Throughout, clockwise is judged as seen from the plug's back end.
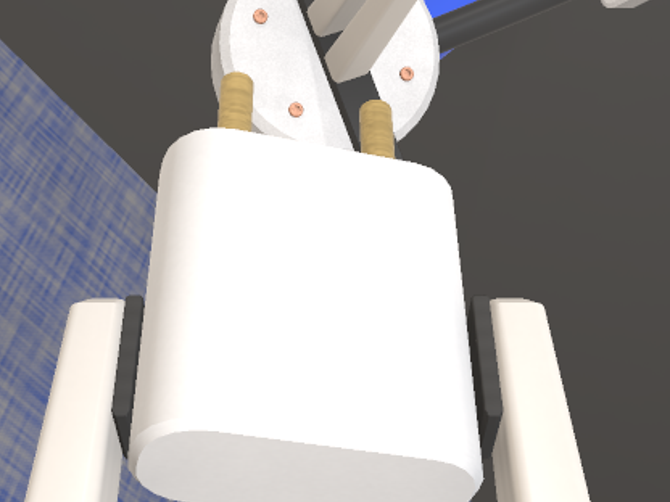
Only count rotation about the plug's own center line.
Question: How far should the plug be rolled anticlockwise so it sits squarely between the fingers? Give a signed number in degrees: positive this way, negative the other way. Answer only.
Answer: 15
